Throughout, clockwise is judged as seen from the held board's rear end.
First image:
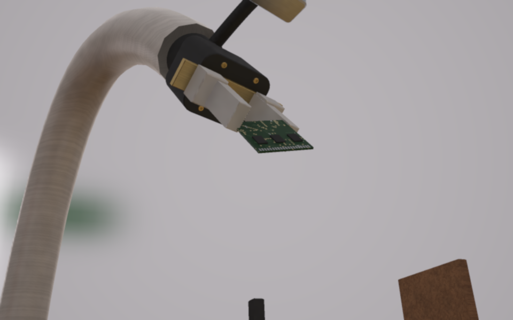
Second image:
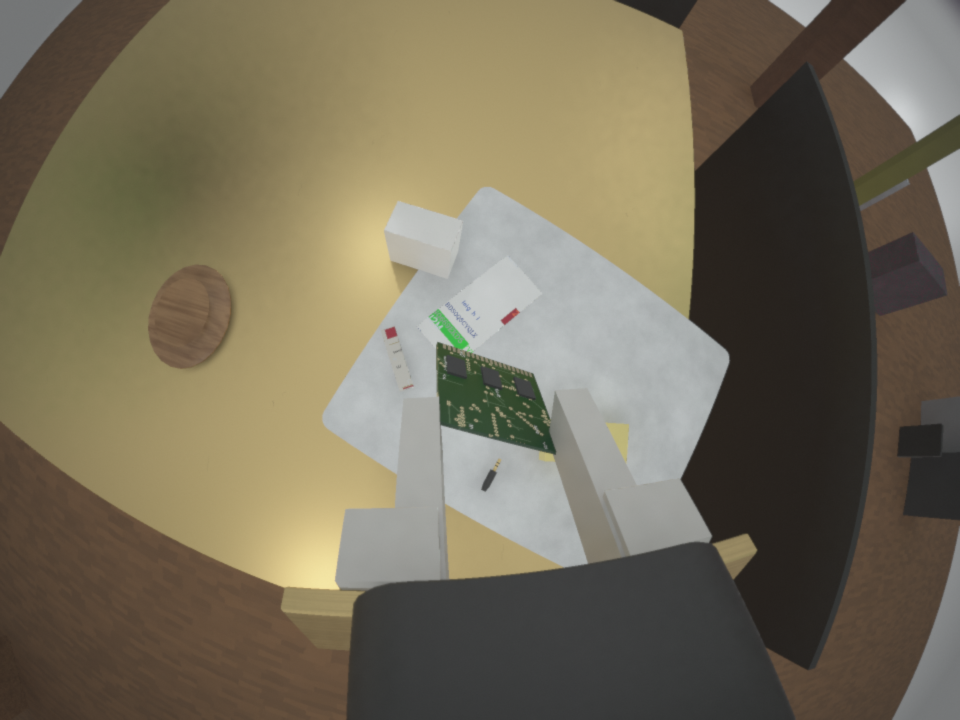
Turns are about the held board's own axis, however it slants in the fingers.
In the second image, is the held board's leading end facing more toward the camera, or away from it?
Away
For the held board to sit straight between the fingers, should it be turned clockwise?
No
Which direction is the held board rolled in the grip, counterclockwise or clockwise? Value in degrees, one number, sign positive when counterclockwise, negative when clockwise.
-24
